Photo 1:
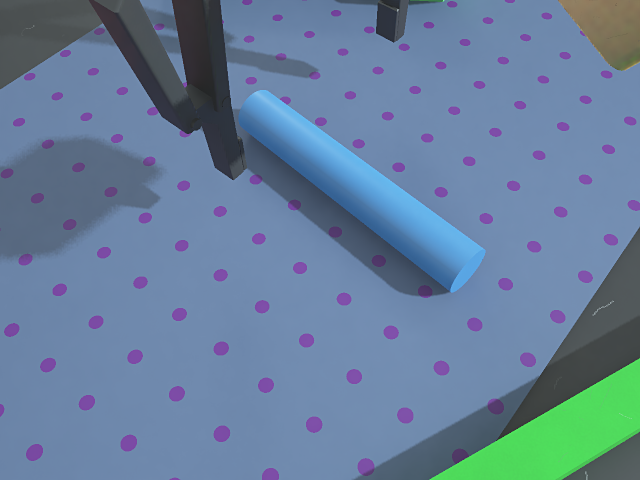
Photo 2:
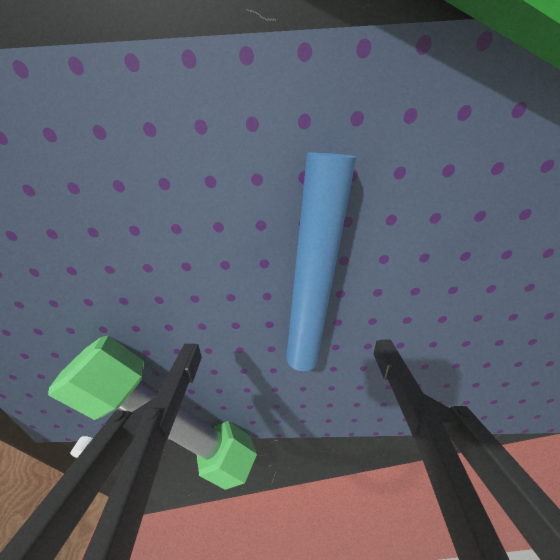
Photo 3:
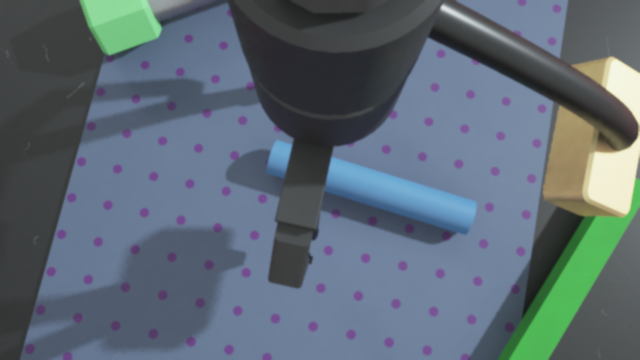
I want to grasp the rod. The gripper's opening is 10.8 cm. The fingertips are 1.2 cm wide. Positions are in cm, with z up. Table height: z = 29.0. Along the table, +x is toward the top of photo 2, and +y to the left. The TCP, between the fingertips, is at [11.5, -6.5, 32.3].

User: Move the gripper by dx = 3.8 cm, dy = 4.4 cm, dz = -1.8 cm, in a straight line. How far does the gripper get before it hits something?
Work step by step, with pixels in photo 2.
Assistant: Path of the gripper's tip: [286, 348] to [213, 280]
Height above the table: 3.3 cm to 1.5 cm
After 4.3 cm, a finger hits the rod at [325, 291].
Answer: About 4.3 cm

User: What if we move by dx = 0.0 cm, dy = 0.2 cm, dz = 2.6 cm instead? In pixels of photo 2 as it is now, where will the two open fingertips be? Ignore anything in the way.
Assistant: [183, 385] and [386, 382]
